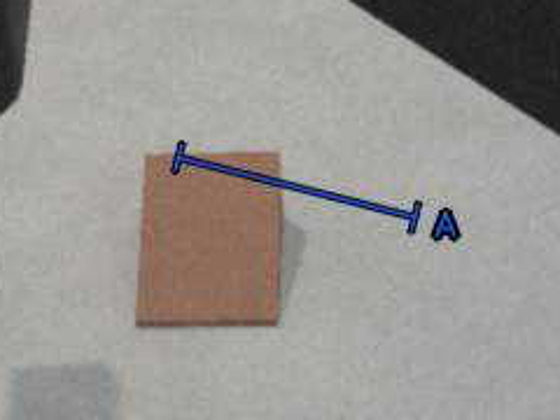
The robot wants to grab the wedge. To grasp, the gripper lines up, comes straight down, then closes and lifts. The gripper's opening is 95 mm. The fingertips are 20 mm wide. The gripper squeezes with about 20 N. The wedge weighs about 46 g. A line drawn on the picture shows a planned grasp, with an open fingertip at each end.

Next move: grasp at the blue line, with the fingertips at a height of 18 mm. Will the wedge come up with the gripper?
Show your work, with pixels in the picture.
Open fingertips: [178, 157] and [414, 217]
Way in: clear.
The fingers overlap it by 11 mm from their tips.
They meet a corner or a slope.
That's too steep for friction to hold.
Answer: No
